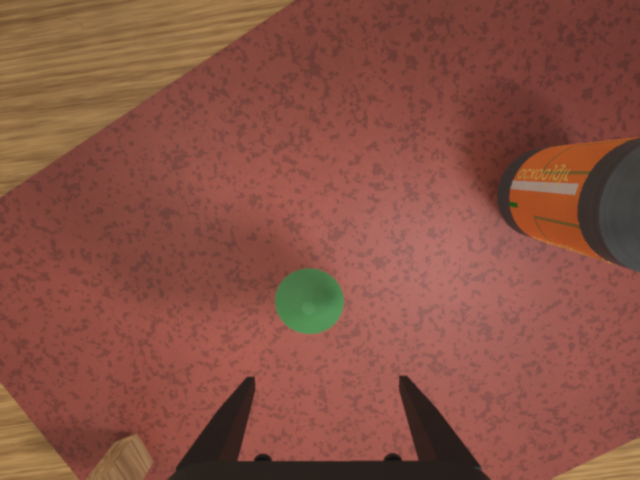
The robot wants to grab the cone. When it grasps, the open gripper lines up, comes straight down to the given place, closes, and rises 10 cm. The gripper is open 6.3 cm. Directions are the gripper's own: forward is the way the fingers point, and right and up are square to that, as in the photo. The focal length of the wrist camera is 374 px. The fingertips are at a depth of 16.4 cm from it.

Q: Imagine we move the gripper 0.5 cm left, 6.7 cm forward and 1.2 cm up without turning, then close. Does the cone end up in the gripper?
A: No
